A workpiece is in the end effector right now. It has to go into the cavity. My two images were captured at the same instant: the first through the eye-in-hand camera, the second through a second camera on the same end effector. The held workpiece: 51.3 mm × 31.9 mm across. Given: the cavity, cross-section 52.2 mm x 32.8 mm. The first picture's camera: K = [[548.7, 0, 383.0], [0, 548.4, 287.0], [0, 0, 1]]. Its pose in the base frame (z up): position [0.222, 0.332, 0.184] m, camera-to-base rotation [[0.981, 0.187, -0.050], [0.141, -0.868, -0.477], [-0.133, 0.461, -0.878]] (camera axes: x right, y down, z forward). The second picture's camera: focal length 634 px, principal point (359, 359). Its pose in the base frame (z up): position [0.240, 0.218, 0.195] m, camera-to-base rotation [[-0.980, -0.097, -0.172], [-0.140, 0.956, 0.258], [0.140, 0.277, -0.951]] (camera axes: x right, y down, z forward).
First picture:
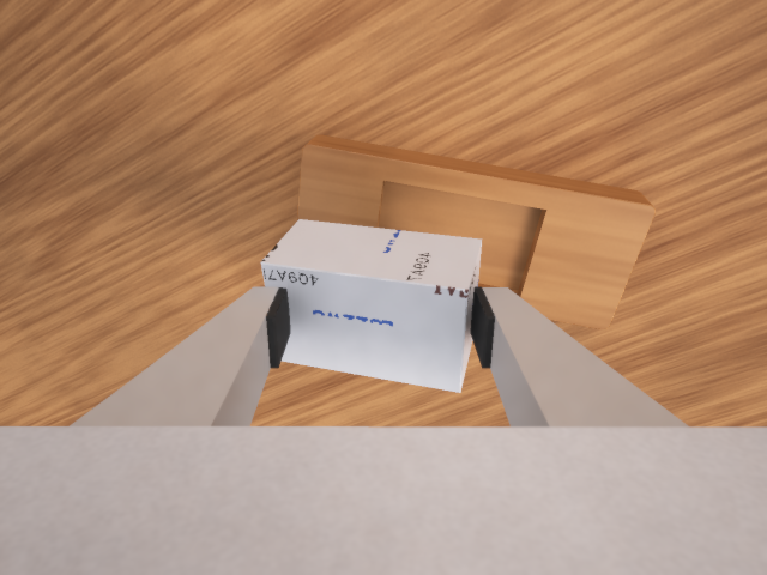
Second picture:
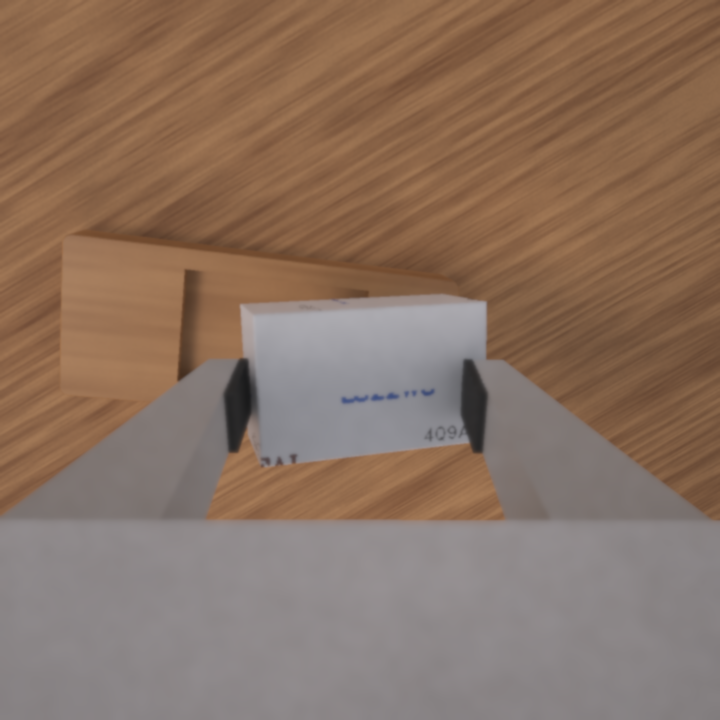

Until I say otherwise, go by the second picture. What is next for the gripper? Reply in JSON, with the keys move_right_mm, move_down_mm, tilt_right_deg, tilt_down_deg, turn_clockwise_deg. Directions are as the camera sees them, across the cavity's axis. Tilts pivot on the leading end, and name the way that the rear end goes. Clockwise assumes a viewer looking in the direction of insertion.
{"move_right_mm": -18.2, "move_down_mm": -0.2, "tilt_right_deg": -8, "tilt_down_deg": 6, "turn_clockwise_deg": 8}

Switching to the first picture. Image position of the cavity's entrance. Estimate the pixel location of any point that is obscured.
(453, 242)

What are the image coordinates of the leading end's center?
(388, 277)

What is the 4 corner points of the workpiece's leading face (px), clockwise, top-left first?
(299, 218), (482, 238), (473, 334), (310, 310)

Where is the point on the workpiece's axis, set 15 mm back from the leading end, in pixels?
(373, 307)

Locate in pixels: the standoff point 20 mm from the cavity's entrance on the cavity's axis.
(452, 268)

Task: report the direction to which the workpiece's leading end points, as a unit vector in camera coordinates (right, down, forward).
[0.27, -0.54, 0.80]

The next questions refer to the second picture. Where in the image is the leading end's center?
(347, 362)

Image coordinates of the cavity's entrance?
(273, 336)

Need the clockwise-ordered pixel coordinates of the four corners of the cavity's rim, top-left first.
(184, 269), (369, 290), (353, 397), (176, 381)

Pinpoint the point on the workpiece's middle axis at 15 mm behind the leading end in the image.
(364, 373)

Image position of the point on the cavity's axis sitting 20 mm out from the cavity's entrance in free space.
(273, 354)

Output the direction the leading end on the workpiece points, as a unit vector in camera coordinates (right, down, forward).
[-0.28, -0.17, 0.95]

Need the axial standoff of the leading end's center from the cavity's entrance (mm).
29.2

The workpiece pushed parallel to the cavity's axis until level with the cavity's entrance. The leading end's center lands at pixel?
(335, 334)

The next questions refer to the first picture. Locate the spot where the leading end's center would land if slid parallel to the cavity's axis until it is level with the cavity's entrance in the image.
(399, 238)
